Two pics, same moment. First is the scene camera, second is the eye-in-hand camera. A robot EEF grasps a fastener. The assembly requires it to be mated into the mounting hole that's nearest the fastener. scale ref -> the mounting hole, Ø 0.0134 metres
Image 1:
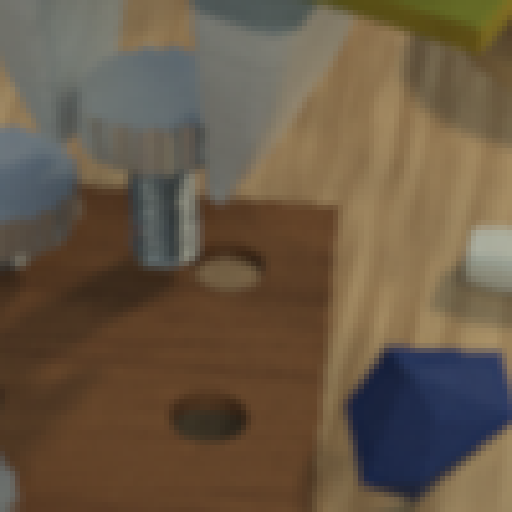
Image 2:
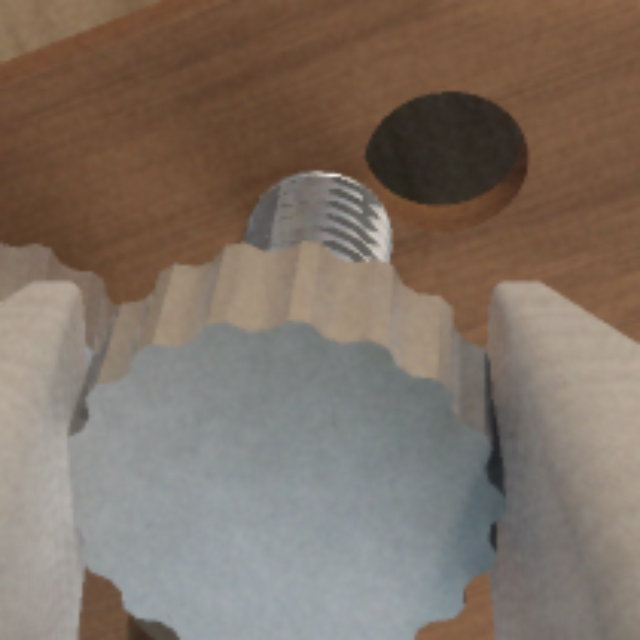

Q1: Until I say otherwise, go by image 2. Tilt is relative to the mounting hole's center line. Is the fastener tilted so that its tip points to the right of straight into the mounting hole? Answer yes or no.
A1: yes

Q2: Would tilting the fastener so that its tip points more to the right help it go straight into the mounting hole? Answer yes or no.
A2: no

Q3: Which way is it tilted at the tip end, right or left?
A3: right

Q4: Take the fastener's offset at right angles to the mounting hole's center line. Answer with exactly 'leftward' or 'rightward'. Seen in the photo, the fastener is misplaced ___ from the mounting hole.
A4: leftward

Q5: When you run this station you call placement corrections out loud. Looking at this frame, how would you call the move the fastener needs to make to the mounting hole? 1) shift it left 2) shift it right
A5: 2

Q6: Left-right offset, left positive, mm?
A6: 10.7 mm

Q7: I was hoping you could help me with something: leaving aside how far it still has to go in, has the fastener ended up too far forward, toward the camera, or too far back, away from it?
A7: back

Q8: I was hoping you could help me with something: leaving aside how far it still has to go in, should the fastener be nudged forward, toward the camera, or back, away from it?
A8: forward

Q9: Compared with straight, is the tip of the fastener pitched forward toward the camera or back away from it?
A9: The tip is pitched back away from the camera.
